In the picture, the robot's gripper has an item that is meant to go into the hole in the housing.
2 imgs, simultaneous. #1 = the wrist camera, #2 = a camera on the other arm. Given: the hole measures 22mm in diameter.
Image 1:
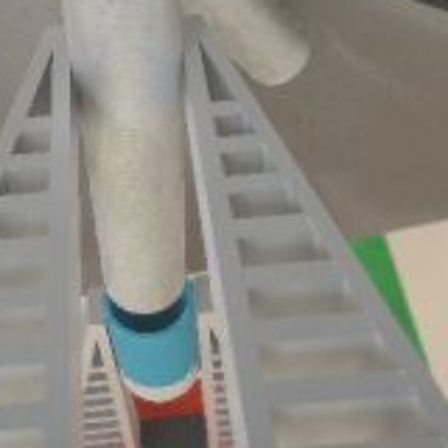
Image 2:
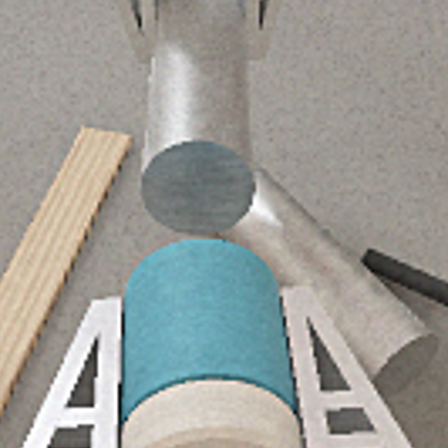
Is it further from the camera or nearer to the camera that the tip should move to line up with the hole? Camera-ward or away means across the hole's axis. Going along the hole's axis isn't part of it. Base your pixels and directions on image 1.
Further
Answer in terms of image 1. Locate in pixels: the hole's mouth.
(148, 295)
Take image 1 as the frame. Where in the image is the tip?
(144, 275)
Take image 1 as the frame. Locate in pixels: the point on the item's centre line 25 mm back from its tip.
(139, 217)
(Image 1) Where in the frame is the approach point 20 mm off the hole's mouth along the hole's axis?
(141, 256)
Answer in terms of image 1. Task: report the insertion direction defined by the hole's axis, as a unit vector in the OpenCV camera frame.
[0.10, 0.72, 0.69]
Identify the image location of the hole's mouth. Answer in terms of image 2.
(201, 297)
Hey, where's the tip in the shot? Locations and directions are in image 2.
(198, 189)
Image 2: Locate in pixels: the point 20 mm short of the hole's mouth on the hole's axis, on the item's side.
(197, 224)
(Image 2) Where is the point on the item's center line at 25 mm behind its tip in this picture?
(199, 116)
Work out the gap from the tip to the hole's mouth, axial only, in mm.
21.6
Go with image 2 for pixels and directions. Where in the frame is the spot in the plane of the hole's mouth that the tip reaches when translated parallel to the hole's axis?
(203, 267)
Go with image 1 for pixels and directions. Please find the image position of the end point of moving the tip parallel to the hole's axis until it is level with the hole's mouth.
(152, 317)
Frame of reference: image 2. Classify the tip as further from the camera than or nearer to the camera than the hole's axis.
Nearer
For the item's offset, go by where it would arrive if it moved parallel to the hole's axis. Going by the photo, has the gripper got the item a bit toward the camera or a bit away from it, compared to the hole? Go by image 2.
A bit toward the camera, 6.5 mm.
